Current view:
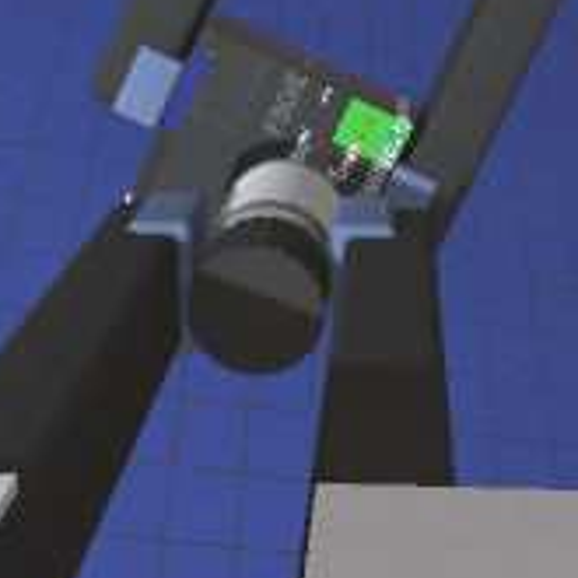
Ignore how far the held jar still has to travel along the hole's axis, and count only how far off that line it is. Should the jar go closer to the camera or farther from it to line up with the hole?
Farther

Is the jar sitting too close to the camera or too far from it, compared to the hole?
Too close

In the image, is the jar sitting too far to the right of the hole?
Yes

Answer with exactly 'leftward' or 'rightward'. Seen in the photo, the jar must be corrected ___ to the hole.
leftward

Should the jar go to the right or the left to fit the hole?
It should go to the left.
